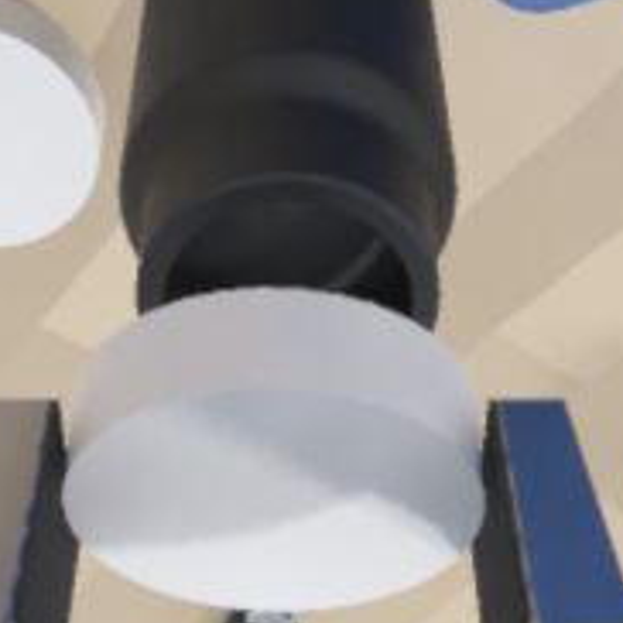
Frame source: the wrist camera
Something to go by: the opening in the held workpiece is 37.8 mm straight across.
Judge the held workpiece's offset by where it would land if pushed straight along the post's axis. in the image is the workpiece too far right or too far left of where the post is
too far left

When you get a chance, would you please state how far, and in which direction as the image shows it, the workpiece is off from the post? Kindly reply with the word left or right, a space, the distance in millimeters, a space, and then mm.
left 1.3 mm

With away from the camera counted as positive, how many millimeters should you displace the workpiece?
2.6 mm

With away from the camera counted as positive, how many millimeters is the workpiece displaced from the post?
-2.6 mm

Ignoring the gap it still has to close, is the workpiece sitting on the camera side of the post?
Yes

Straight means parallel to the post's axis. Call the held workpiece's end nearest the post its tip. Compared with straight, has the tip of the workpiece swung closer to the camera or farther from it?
closer
